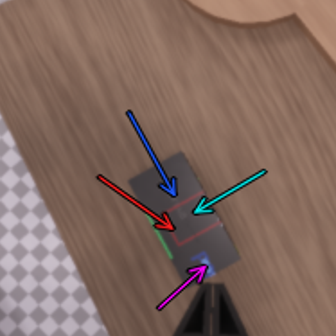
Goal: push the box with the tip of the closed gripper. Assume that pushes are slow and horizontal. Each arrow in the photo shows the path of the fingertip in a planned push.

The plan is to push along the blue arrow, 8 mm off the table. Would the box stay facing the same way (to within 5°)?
Yes
